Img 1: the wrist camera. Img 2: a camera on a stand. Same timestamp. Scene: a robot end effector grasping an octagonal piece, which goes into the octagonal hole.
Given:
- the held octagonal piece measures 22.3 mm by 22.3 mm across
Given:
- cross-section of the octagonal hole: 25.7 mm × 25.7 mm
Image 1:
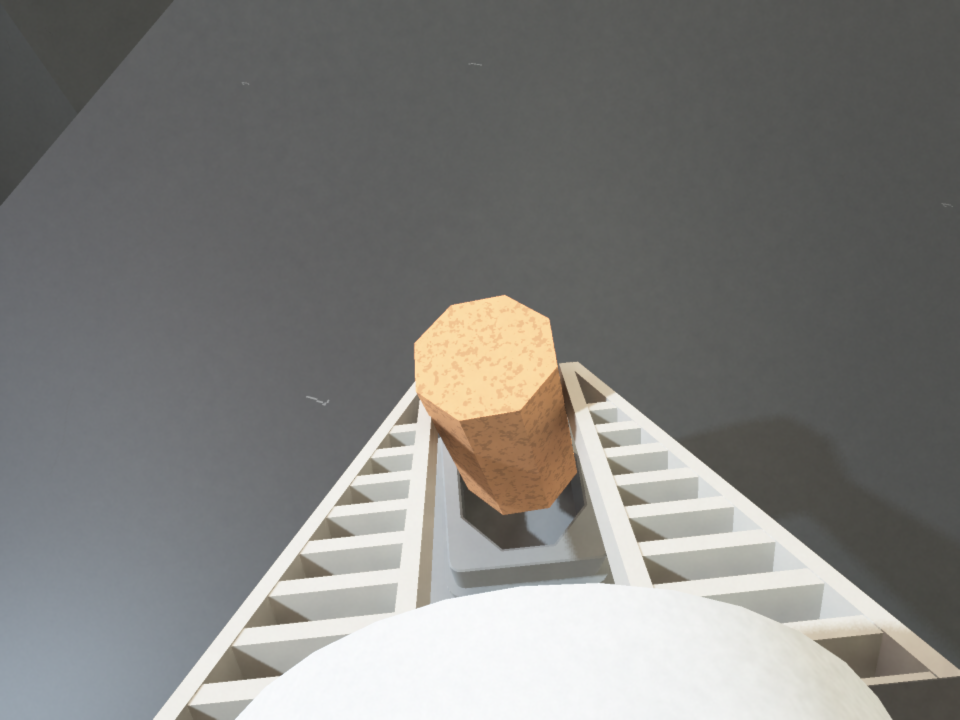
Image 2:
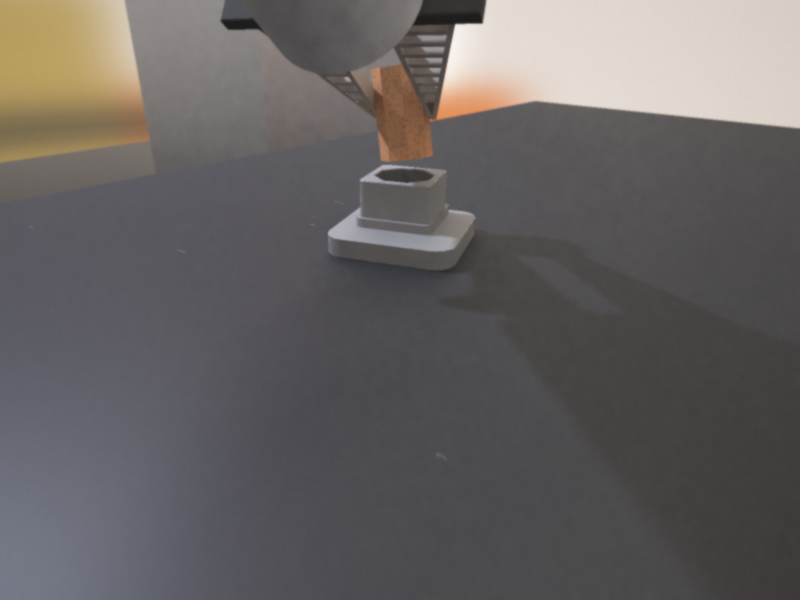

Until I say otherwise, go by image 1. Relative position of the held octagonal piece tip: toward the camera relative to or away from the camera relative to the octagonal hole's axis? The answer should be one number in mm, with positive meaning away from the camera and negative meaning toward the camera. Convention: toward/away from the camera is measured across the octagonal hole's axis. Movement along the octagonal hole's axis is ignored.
3.0
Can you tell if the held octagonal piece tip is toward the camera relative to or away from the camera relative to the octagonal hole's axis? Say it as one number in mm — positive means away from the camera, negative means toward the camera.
3.0
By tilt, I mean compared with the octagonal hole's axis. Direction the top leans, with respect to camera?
Away from the camera.
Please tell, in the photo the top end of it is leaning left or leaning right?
left
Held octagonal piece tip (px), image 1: (519, 460)
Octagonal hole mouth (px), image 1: (520, 485)
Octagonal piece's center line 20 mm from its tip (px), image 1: (503, 413)
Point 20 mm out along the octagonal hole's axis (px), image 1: (522, 450)
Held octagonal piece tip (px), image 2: (406, 158)
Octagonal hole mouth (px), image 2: (404, 174)
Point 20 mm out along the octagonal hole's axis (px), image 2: (405, 130)
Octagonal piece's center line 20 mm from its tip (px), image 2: (402, 112)
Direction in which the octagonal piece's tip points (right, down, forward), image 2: [0.10, 0.94, 0.32]
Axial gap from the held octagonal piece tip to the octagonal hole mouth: 7.1 mm
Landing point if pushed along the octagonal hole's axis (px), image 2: (406, 173)
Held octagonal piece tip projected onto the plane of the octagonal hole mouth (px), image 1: (519, 472)
